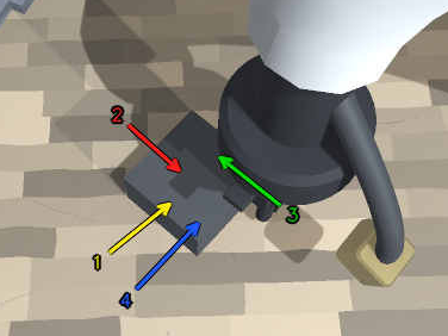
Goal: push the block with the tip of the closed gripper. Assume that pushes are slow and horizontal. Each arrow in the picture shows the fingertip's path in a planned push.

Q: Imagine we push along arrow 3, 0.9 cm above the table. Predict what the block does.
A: It slides, and turns counterclockwise by about 35° (seen from above).
